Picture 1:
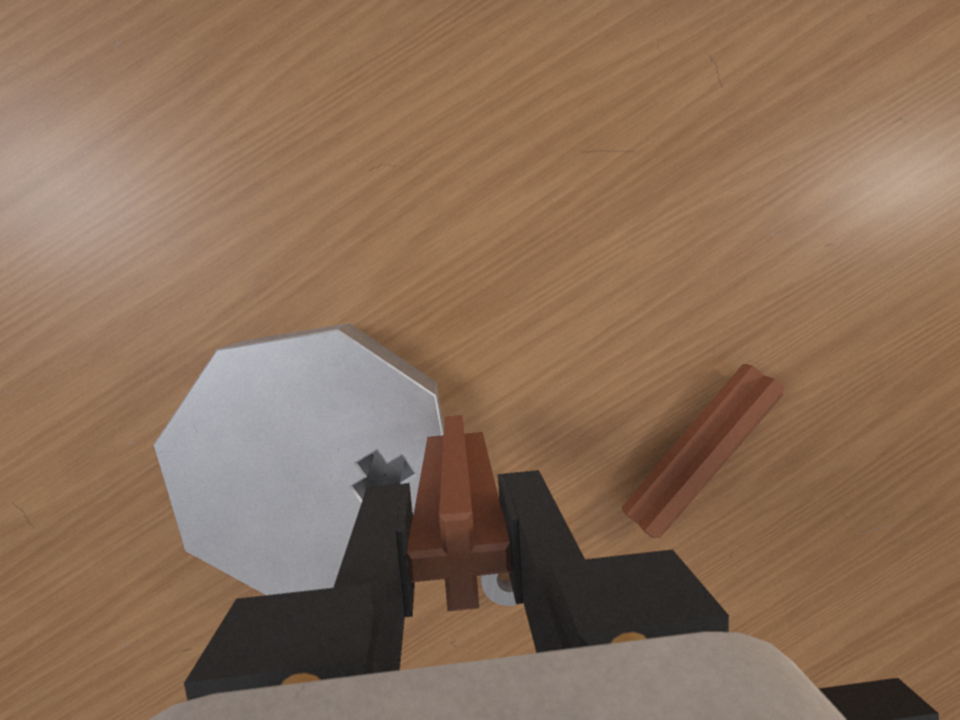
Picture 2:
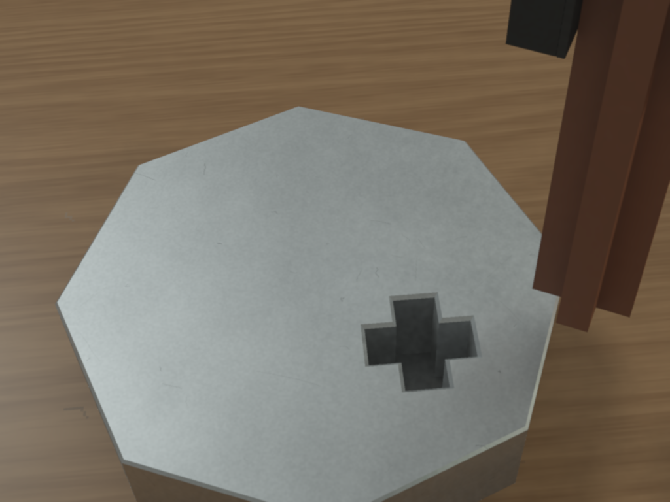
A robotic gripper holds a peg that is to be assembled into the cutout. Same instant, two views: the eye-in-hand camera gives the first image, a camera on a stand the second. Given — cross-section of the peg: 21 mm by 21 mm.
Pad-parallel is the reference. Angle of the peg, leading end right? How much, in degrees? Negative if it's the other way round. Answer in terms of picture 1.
1
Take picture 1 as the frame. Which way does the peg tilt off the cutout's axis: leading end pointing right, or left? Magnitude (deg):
Right, 2°
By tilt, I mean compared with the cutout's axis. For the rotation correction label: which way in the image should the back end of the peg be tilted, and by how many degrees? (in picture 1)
Right, 2°
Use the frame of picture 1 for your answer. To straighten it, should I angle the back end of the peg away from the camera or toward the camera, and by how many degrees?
Away from the camera, 3 degrees
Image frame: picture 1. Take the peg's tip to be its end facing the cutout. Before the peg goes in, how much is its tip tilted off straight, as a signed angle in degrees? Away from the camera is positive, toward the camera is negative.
+3°
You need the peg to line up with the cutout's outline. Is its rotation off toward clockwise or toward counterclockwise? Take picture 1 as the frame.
It's off toward clockwise.
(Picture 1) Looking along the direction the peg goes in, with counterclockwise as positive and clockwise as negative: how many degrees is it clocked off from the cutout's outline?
-28°
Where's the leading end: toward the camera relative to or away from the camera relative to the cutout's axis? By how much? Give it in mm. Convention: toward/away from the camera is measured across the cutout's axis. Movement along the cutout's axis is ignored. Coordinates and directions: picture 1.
Toward, 22.6 mm
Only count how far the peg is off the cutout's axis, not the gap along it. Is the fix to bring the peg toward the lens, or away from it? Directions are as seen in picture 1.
Away from the lens, 22.6 mm.
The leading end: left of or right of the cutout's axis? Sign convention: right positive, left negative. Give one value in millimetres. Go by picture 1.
26.6
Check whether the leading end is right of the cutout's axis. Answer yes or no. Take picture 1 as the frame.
Yes
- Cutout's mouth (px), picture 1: (383, 480)
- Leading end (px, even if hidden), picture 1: (455, 441)
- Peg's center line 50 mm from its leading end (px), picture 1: (457, 492)
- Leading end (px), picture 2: (583, 294)
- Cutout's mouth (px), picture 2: (420, 340)
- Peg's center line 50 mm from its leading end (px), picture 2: (625, 115)
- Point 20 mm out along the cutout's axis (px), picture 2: (424, 286)
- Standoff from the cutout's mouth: 10.7 mm
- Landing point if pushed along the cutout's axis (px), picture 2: (575, 323)
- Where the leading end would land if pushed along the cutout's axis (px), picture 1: (454, 432)
